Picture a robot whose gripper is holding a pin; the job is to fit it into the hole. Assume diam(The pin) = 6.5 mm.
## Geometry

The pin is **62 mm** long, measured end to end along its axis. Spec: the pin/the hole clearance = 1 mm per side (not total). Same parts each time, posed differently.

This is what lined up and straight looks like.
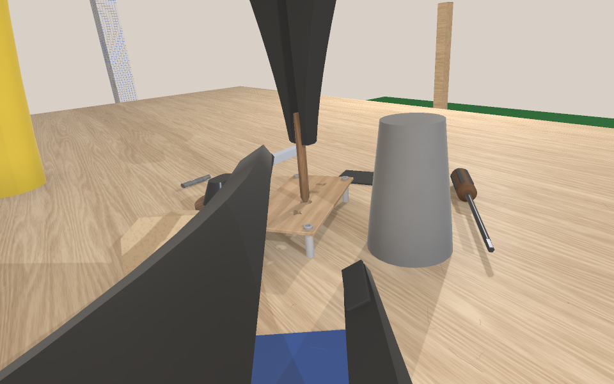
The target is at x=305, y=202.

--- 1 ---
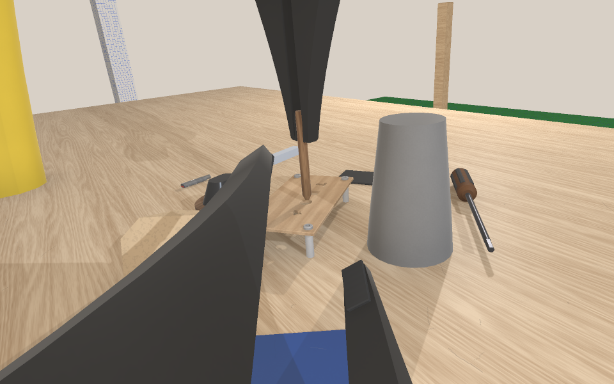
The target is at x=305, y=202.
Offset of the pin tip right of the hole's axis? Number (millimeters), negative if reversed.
+1.5

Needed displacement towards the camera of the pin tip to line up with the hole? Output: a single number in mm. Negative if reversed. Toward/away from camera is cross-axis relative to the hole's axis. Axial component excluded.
+1.4

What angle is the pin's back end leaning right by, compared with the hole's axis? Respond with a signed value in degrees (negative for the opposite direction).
0
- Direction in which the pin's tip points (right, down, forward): [0.08, 0.94, 0.34]
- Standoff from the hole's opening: 1.2 mm

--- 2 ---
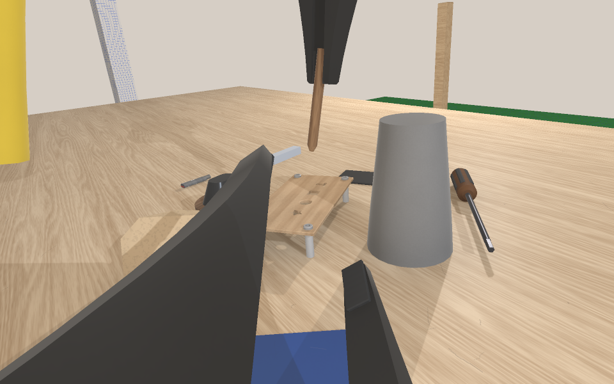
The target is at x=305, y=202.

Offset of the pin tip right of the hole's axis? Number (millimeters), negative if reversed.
+6.7

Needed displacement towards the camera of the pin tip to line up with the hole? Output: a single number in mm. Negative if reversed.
-9.2

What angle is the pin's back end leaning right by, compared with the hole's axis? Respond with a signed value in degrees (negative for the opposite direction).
+10
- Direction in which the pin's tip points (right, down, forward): [-0.10, 0.95, 0.31]
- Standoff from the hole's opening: 39.0 mm

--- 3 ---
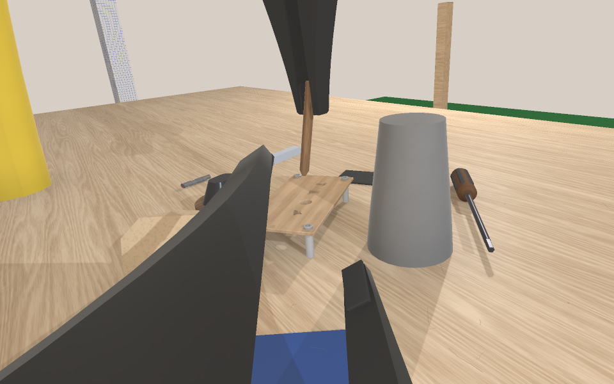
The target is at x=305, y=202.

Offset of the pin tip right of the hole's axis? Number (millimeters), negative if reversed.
+0.5

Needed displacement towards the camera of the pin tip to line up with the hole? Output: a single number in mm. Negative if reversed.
-1.9

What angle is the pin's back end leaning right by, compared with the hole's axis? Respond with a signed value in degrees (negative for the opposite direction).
+8
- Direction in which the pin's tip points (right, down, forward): [-0.07, 0.91, 0.42]
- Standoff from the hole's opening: 20.5 mm

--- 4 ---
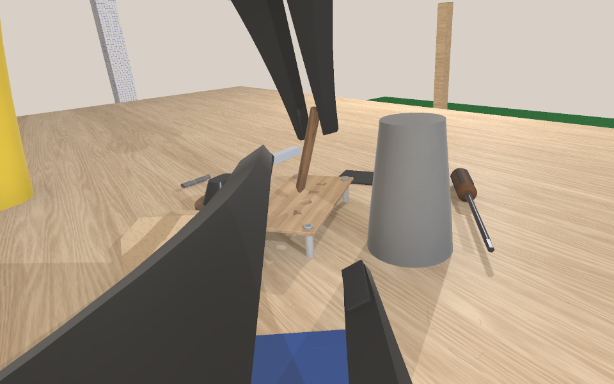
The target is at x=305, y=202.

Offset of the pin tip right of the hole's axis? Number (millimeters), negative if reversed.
-3.4

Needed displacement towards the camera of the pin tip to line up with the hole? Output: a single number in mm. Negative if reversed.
-2.4

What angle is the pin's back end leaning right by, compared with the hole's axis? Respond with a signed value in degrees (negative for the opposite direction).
+13
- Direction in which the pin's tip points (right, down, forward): [-0.16, 0.78, 0.60]
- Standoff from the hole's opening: 9.4 mm

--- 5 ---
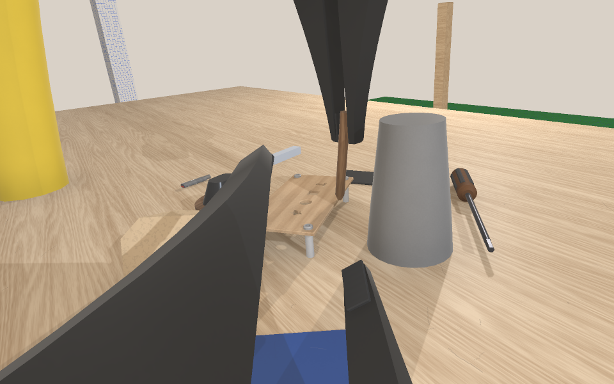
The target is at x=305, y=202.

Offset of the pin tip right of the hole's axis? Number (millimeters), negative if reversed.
+23.9

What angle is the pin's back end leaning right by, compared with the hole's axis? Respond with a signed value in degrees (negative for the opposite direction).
+5
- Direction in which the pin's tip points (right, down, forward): [-0.02, 0.89, 0.45]
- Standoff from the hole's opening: 0.3 mm

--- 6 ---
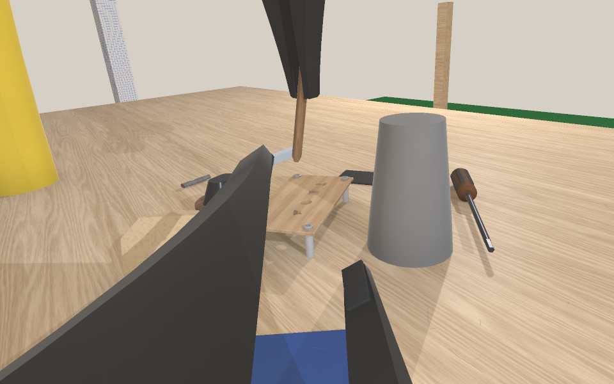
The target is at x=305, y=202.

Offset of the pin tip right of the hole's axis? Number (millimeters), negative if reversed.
-4.0

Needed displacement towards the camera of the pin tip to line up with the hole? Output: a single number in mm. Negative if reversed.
-3.2

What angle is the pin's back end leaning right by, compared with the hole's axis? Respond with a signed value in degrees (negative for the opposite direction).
+10
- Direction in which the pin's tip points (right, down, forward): [-0.09, 0.95, 0.29]
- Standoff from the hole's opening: 30.8 mm
